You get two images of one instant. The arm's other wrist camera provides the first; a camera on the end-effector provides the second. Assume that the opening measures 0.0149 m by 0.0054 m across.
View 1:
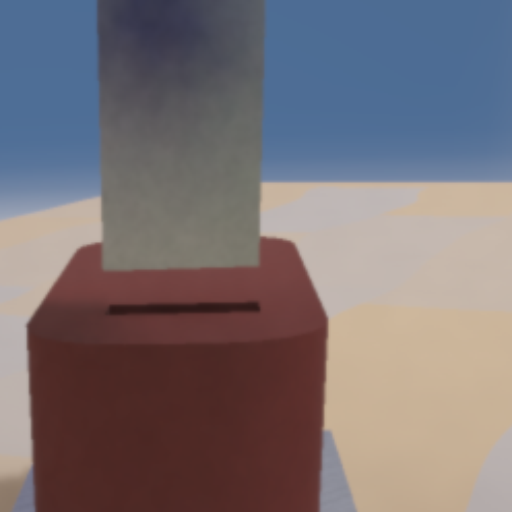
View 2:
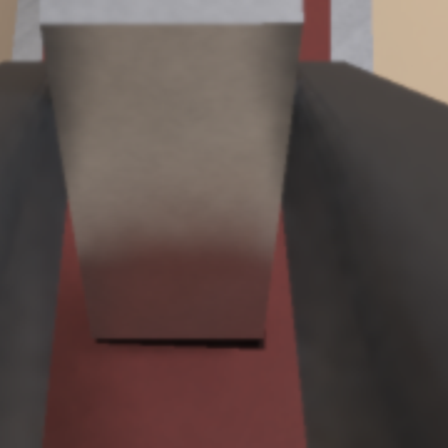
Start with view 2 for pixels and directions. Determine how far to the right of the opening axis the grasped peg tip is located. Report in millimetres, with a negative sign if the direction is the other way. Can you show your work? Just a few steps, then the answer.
Tip at (177, 309), opening at (181, 317)
Gap along the axis ≈ 4.3 mm
Pushed straight in, it lands at (177, 326)
Its miss has a component of 3.7 px to the left
Scale that way ≈ 11.25 px/mm
Offset = 3.7 / 11.25 = 0.3 mm
So: -0.3
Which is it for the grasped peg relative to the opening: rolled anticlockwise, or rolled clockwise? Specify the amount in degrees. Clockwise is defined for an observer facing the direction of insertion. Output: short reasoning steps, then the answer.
Across its tip, its midline runs from (92, 309) to (262, 309)
Matched to the opening, that would run from (92, 306) to (262, 312)
So it's rolled about 2° anticlockwise
So: 2° anticlockwise
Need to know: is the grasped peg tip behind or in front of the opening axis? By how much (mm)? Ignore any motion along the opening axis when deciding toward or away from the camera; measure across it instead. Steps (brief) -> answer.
View 2: tip at (177, 309), opening at (181, 317)
View 1: tip at (179, 264), opening at (182, 308)
Let g be the gap along the axis, d the offset away from view 2's camera, and s the offset to the right in view 2
s ≈ -0.3 mm
In view 2 it looks 0.7 mm out along the axis: 0.34 g + 0.94 d = 0.7
In view 1 it looks 4.1 mm out along the axis: 0.98 g + 0.17 d + 0.01 s = 4.1
Solving: g = 4.3 mm, d = -0.8 mm
So: 0.8 mm in front
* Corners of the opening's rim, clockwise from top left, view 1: (109, 305), (258, 301), (260, 311), (105, 315)
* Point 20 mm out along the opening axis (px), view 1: (183, 87)
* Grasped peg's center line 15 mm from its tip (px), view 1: (180, 95)
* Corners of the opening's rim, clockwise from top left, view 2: (99, 285), (265, 291), (264, 350), (95, 343)
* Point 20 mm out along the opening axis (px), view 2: (180, 228)
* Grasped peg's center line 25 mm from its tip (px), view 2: (175, 188)
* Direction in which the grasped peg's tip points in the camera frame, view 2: [0.01, 0.47, 0.88]
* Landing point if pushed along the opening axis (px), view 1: (179, 309)
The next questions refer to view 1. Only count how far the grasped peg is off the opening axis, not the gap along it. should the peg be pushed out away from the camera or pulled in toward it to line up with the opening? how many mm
pushed out away from the camera, 0.8 mm
